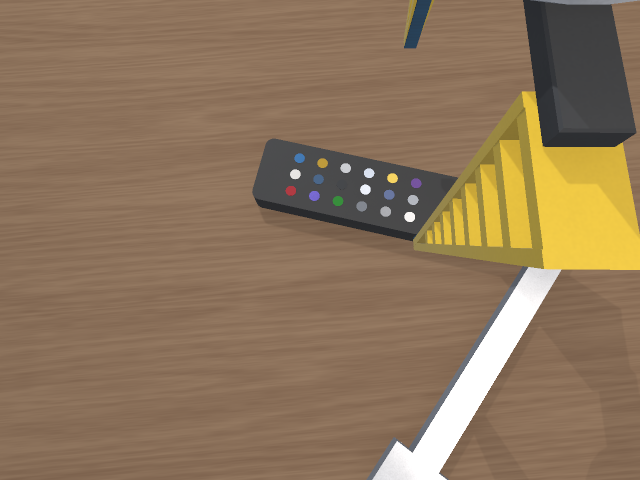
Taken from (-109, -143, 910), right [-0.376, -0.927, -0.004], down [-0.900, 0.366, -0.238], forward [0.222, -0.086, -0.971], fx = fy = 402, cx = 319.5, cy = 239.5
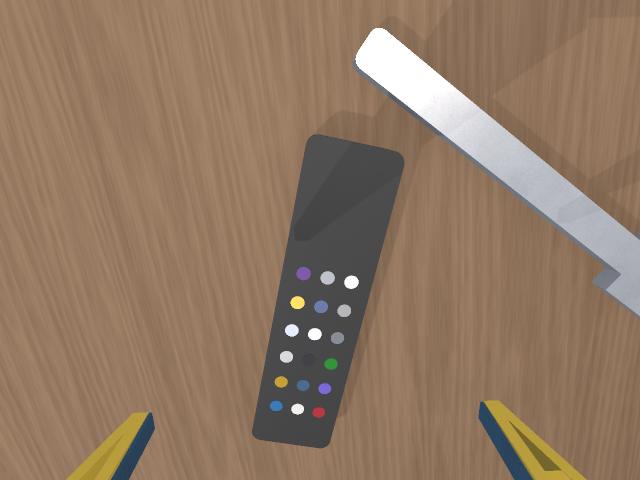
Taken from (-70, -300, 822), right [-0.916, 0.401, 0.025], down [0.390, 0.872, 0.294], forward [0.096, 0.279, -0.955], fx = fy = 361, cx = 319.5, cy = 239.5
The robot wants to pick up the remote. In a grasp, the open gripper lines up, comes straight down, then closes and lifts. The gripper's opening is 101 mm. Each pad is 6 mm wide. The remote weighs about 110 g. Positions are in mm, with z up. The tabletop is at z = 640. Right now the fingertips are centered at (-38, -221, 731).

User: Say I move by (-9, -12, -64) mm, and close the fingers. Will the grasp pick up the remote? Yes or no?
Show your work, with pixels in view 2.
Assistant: Open fingertips: (214, 287) and (429, 282)
Their height above the table: 27 mm
Way in: clear.
Between the pads: nothing. They close 8 mm short of it.
Answer: No
